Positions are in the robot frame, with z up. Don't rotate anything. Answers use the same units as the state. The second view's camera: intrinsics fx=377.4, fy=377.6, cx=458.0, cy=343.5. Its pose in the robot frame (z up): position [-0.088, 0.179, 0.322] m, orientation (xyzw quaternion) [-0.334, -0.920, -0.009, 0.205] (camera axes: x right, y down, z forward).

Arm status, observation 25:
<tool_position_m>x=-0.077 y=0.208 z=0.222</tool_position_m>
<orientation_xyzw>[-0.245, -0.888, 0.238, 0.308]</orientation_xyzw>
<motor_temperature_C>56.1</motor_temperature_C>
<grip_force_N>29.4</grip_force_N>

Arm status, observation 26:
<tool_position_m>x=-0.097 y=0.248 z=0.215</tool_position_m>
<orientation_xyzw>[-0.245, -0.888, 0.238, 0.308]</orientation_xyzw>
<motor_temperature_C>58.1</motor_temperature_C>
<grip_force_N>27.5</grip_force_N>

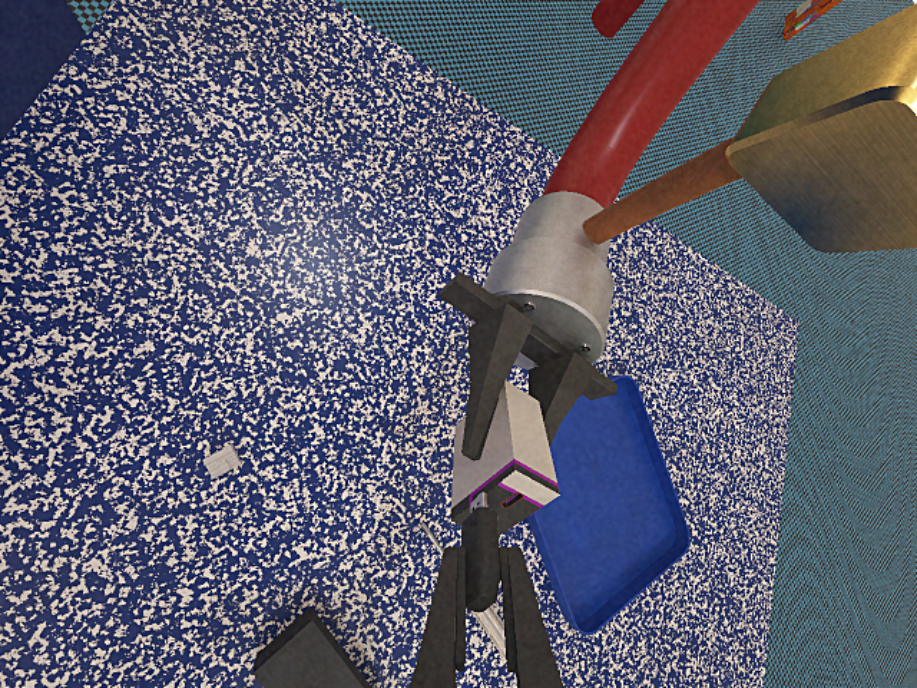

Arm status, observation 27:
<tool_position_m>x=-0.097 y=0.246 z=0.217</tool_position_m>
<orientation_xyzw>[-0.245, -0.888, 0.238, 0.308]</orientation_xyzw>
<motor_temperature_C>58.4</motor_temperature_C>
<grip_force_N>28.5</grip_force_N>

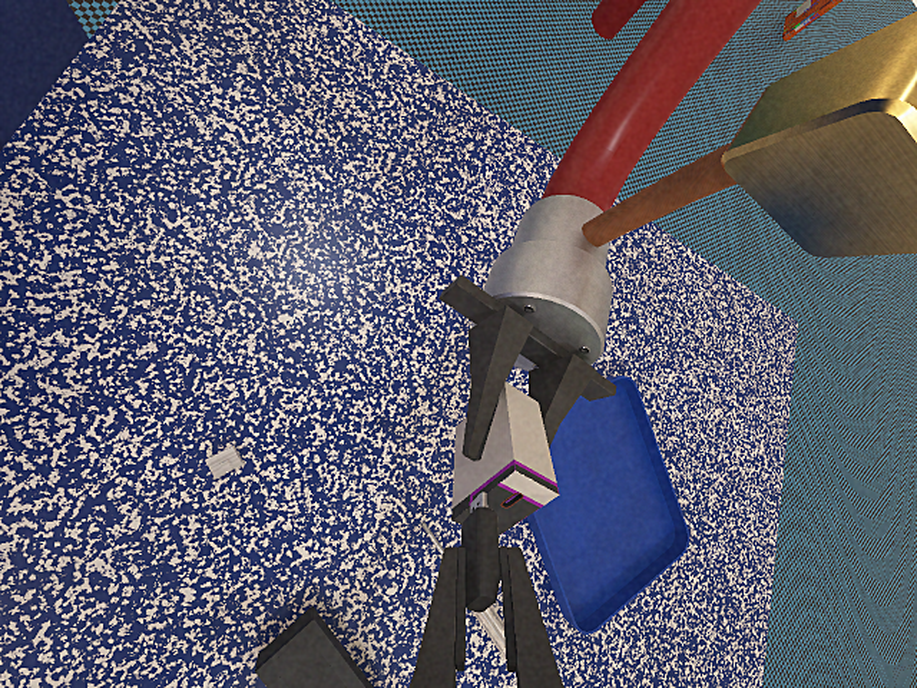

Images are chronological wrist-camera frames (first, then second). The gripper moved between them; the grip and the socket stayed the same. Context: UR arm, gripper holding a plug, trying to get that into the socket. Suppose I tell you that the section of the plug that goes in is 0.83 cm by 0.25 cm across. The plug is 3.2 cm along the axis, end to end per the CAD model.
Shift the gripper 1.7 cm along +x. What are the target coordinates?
x=-0.080 y=0.246 z=0.217
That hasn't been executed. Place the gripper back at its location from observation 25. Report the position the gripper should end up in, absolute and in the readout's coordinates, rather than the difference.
x=-0.077 y=0.208 z=0.222
